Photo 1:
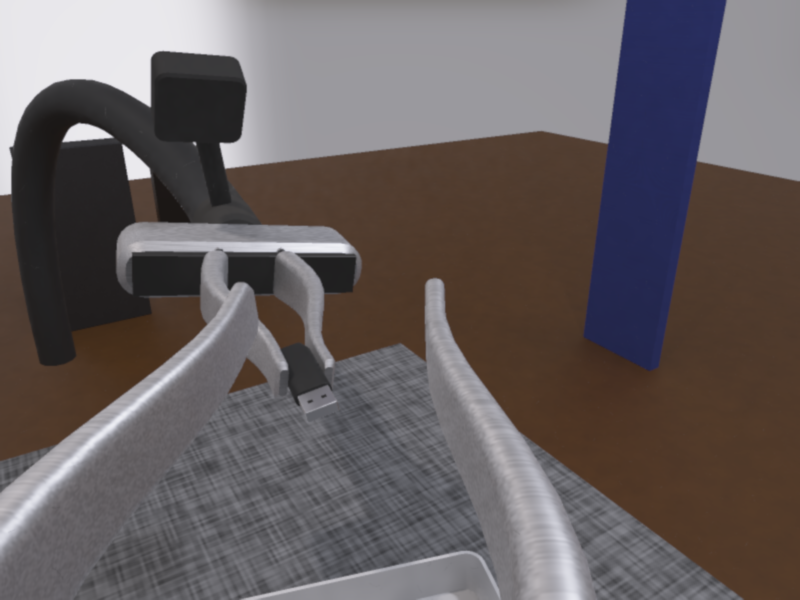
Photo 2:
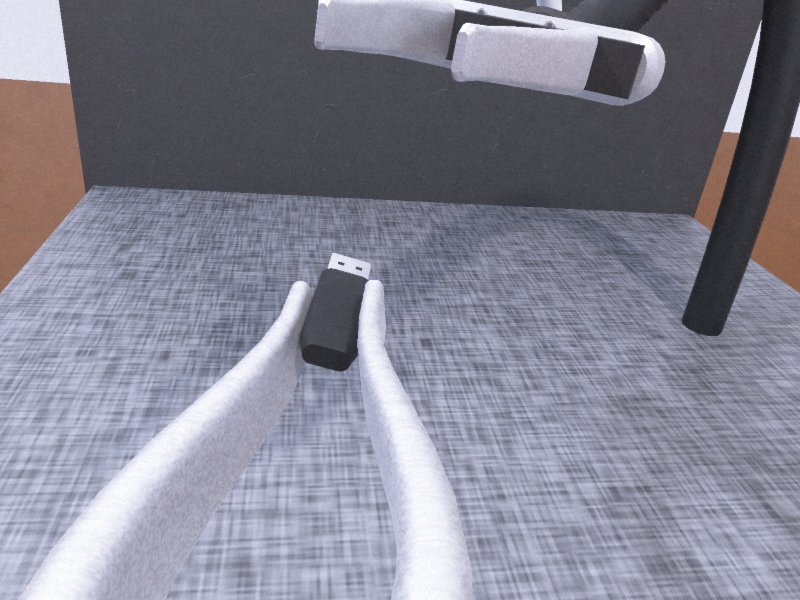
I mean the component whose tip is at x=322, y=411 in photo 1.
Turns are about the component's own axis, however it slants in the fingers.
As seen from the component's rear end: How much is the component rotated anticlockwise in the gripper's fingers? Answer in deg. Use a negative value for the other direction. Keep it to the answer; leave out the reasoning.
-19

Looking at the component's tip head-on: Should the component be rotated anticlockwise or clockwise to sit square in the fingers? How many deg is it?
clockwise, 19°

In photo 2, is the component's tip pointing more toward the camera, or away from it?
away
